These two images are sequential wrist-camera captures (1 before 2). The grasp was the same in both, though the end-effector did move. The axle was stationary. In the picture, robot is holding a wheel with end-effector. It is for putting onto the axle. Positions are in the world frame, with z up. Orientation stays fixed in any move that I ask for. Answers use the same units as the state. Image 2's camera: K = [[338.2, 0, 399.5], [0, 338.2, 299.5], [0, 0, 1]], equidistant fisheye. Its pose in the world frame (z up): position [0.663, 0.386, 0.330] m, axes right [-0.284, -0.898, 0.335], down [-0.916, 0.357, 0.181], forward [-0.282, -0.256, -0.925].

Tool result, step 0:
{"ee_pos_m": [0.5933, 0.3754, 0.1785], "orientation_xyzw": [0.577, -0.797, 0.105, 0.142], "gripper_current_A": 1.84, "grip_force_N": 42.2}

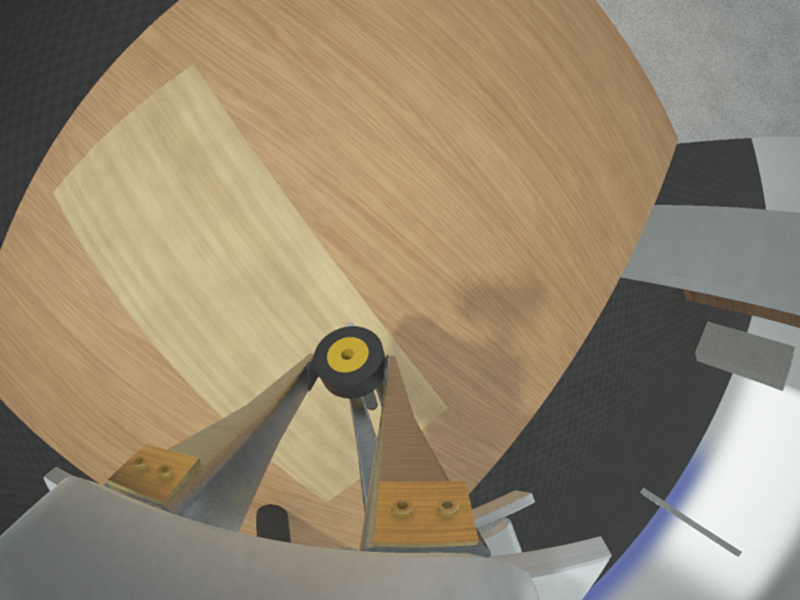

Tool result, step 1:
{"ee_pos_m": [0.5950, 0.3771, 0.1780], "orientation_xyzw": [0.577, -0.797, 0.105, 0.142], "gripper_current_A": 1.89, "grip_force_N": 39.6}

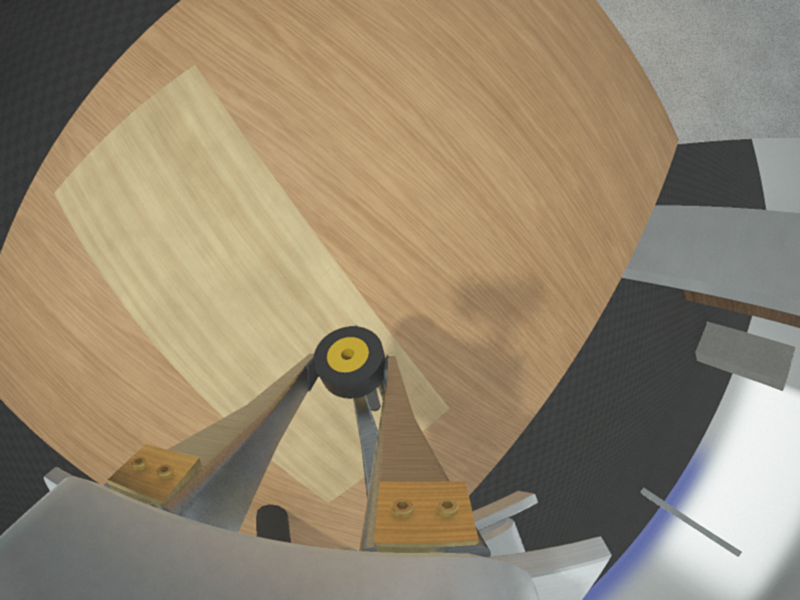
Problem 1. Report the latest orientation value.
[0.577, -0.797, 0.105, 0.142]
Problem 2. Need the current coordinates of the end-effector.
[0.5950, 0.3771, 0.1780]
